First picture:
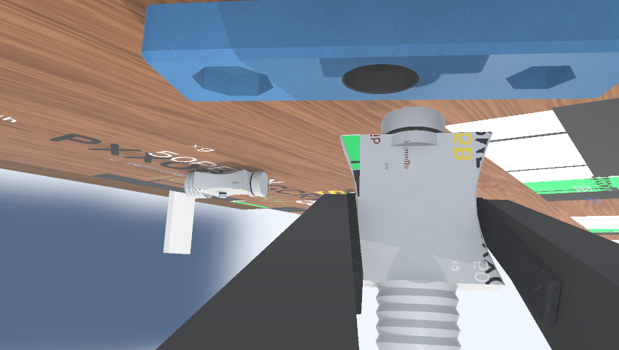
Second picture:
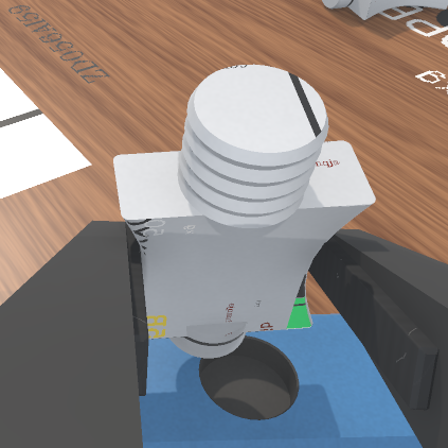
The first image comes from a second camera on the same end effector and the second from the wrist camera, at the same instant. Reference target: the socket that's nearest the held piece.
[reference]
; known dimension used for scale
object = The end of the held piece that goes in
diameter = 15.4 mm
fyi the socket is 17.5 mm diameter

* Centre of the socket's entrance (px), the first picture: (379, 80)
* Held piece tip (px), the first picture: (412, 120)
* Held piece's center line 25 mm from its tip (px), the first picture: (414, 219)
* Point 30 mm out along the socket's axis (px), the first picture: (378, 205)
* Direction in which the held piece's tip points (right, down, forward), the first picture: [0.05, -0.94, 0.33]
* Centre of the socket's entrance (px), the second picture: (248, 375)
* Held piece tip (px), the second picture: (203, 321)
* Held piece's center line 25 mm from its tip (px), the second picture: (224, 241)
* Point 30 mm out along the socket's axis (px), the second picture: (278, 264)
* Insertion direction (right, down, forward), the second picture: [0.02, 0.75, 0.66]
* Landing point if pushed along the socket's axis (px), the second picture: (198, 347)
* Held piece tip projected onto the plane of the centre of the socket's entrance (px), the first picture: (412, 89)

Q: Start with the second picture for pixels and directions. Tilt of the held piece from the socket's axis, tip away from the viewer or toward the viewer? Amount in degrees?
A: 8° away

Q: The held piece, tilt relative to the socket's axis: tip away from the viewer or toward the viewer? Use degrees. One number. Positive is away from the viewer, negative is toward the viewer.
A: 8

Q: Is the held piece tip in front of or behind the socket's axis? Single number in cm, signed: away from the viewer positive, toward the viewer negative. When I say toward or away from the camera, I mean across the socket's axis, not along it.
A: 0.3

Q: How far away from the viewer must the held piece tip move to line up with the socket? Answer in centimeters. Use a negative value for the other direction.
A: -0.3

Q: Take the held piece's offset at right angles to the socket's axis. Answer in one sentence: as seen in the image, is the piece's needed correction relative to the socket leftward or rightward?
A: Its needed correction is rightward.

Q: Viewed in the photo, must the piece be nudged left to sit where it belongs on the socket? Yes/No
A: No
